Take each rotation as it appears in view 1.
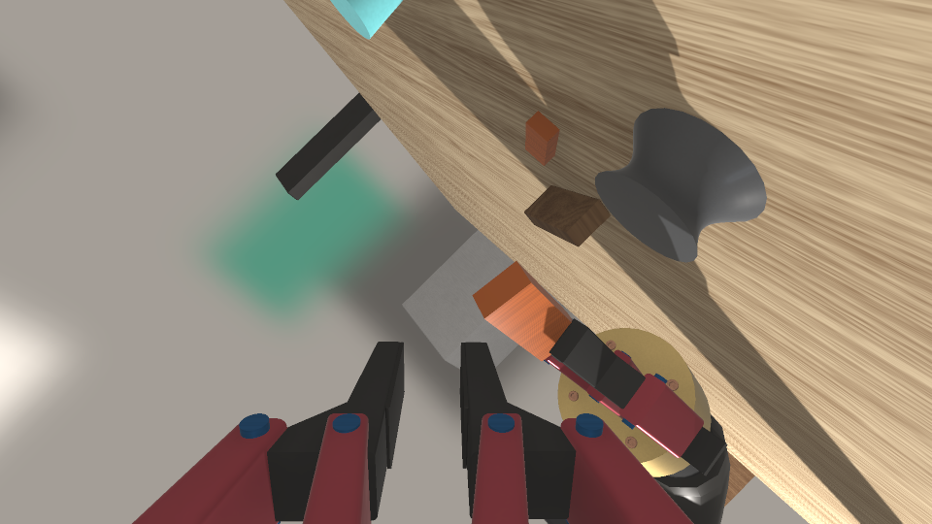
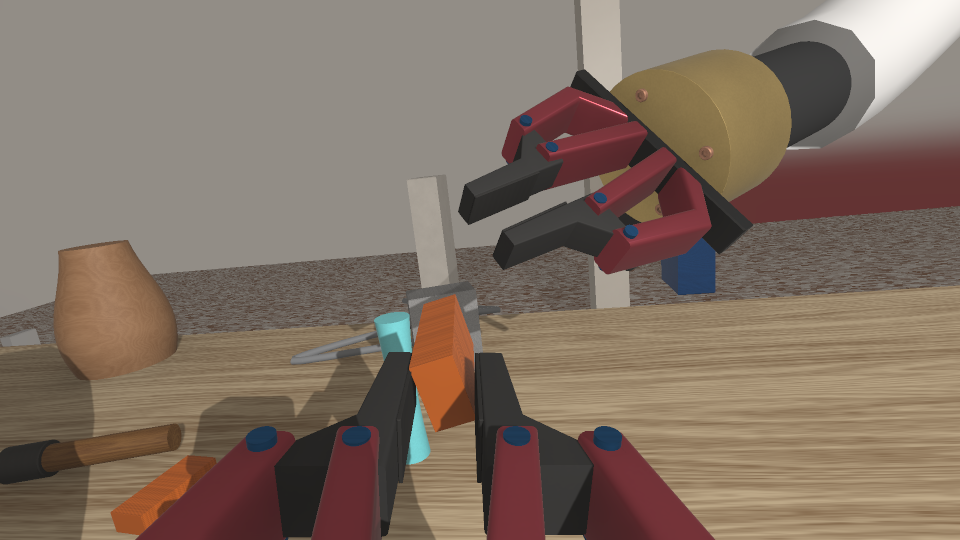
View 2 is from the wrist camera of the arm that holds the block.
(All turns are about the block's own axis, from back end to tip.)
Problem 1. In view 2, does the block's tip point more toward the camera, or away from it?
Away
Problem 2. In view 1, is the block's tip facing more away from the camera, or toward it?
Toward
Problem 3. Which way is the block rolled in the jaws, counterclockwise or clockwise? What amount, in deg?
19° clockwise
